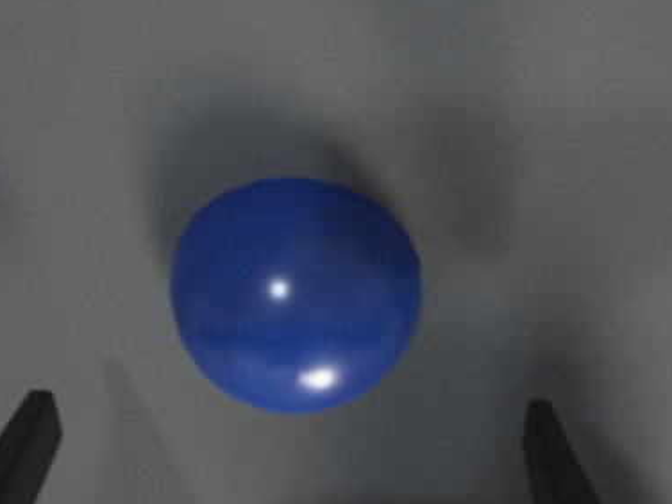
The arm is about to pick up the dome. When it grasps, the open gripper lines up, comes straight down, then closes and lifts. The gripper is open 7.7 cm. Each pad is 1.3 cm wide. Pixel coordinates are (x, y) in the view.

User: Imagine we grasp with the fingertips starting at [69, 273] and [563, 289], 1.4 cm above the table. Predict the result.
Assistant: It slips out of the fingers as they lift.
